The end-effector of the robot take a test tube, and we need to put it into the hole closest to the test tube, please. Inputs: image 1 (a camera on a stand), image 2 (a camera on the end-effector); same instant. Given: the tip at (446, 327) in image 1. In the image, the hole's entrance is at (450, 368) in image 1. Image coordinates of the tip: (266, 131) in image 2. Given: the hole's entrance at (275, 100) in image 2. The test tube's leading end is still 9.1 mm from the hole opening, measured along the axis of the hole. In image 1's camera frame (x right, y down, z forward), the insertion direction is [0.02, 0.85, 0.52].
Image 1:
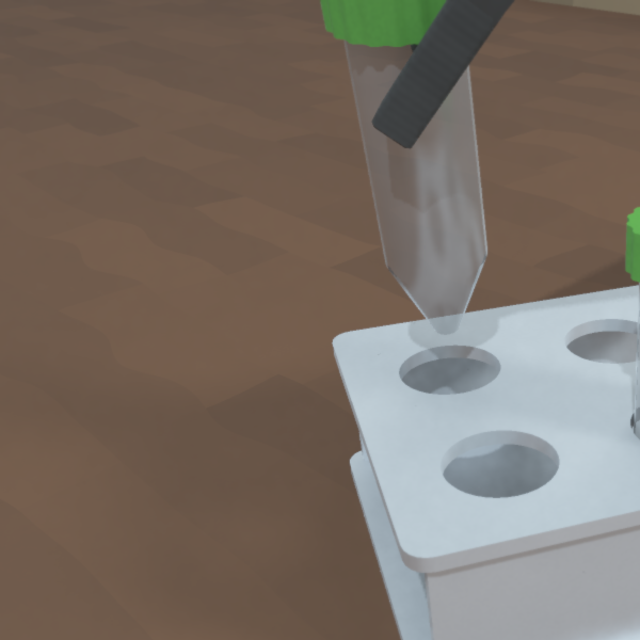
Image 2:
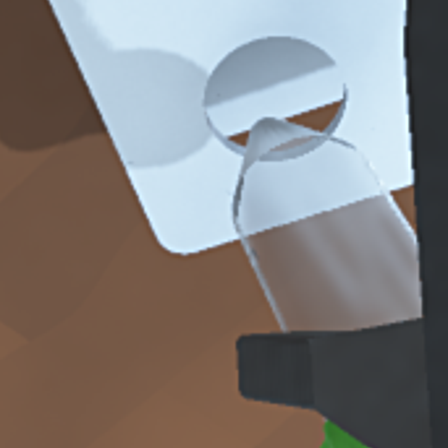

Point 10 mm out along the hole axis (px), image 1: (446, 327)
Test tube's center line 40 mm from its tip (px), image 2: (353, 289)
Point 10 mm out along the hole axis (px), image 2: (280, 132)
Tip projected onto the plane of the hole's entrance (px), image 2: (261, 102)
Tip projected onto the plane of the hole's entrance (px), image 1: (449, 364)
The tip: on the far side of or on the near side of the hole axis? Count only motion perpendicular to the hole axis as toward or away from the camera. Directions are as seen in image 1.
Far side
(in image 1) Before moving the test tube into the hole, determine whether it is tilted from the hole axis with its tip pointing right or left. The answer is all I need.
Right
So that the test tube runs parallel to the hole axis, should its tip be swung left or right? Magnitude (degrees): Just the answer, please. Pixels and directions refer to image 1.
Left, 3°
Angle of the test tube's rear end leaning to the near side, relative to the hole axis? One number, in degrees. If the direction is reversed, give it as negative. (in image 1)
11
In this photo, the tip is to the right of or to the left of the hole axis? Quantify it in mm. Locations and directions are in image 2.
Left, 2.0 mm
